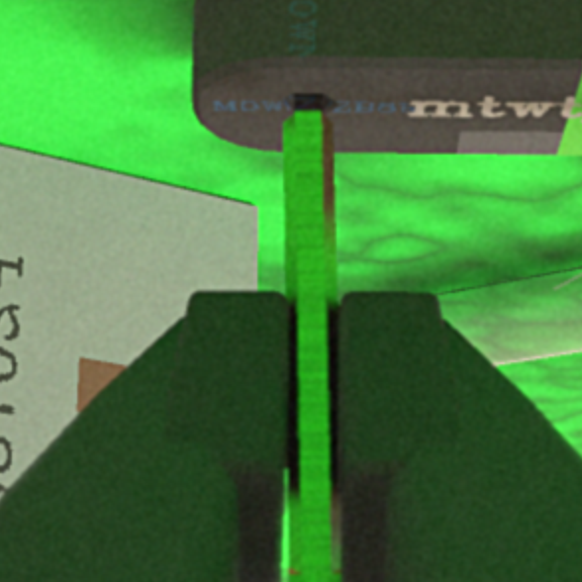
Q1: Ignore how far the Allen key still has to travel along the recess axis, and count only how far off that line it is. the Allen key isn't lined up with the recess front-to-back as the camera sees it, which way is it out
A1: forward, toward the camera
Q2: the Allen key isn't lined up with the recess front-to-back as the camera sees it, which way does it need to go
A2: back, away from the camera
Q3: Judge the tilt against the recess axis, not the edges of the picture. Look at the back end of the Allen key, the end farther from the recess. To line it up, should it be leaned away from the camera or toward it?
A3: Away
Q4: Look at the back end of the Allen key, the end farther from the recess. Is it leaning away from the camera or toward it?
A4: Toward it
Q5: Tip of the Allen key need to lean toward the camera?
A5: Yes
